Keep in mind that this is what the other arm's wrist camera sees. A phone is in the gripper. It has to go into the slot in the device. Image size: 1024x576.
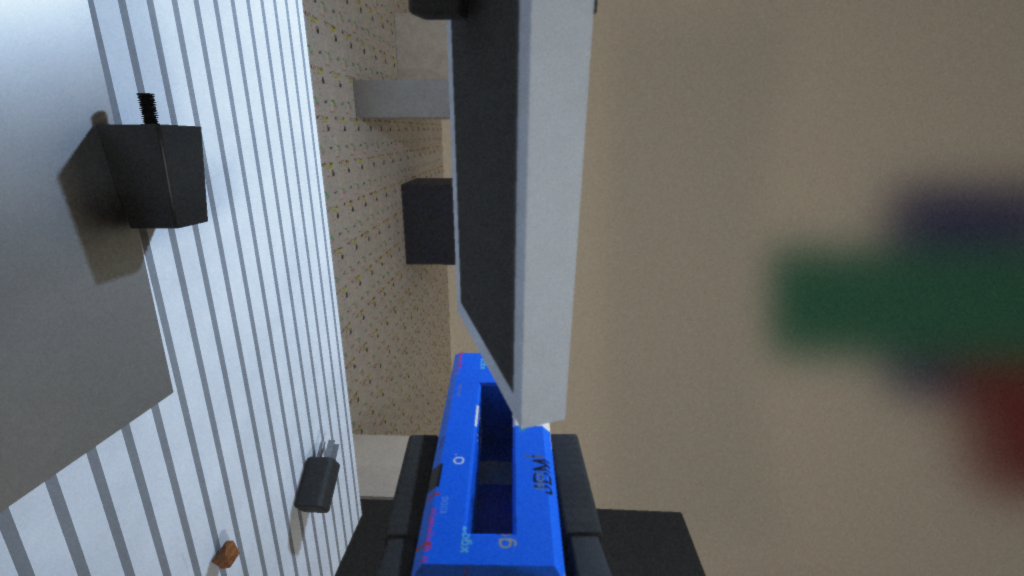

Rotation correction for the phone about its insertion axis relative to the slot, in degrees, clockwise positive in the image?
+19

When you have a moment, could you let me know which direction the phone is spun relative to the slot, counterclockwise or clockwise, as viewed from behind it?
Counterclockwise

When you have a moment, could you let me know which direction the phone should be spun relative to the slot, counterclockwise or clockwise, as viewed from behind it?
Clockwise

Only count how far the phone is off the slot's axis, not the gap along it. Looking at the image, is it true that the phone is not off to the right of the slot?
No

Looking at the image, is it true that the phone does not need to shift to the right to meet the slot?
Yes

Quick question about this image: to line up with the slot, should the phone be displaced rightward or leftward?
It should be displaced leftward.

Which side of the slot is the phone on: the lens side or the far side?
the far side

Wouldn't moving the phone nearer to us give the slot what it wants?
Yes
